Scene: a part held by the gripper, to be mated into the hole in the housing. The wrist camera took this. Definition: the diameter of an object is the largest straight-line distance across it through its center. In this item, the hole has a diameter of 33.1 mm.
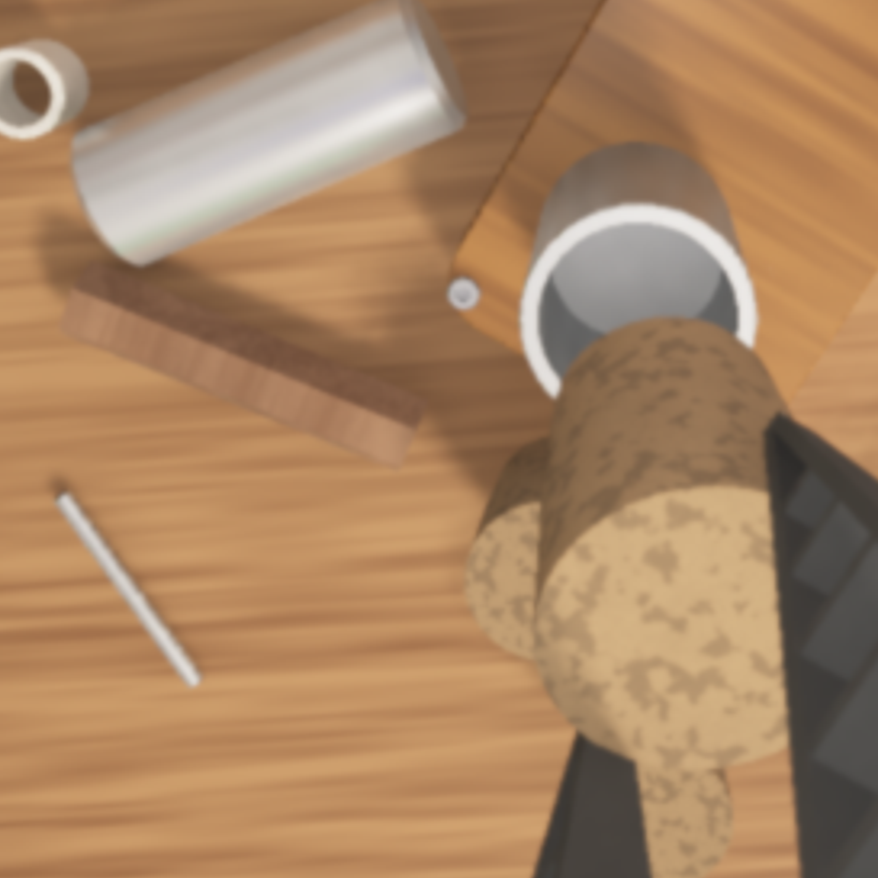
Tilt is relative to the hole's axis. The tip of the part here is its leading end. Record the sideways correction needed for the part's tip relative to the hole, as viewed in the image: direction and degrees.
Right, 3°
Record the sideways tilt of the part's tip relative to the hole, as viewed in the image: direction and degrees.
Left, 3°
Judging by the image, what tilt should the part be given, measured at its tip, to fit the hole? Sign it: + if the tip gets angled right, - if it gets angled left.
3°
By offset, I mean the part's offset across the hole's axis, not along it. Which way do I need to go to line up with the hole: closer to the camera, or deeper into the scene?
Deeper into the scene.
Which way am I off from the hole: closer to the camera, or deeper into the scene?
Closer to the camera.
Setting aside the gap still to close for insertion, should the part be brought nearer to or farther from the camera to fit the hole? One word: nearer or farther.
farther
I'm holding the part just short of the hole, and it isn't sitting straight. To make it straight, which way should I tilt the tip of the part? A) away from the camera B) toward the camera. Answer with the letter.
A
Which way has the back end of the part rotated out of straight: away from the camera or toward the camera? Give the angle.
Away from the camera, 9°
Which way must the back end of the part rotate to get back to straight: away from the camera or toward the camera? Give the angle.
Toward the camera, 9°
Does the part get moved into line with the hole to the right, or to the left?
left
